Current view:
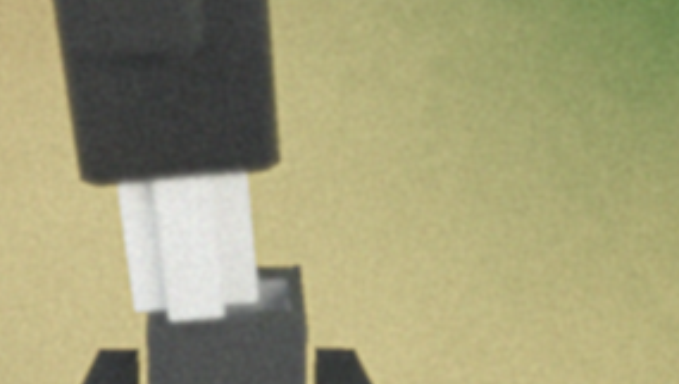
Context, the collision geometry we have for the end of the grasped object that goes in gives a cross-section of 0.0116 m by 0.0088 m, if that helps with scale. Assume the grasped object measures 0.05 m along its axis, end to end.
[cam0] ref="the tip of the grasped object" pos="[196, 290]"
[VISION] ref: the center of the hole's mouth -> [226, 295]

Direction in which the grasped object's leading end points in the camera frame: [0.07, 0.85, 0.52]
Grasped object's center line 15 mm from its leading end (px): [180, 148]
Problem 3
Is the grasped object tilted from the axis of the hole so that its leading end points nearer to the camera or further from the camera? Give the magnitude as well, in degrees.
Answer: 5.6° further
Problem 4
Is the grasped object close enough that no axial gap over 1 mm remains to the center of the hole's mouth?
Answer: Yes
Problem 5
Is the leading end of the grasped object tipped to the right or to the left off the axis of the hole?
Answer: Right
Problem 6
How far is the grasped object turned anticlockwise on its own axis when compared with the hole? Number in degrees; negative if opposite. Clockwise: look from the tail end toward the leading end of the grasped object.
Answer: 1.4
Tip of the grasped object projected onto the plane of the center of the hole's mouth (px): [196, 299]
